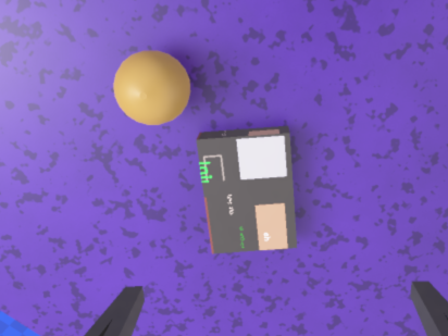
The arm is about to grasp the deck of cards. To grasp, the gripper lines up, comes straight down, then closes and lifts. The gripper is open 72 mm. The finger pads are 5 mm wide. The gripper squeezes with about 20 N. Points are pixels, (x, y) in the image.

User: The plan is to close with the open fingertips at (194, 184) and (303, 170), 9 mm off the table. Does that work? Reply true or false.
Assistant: true
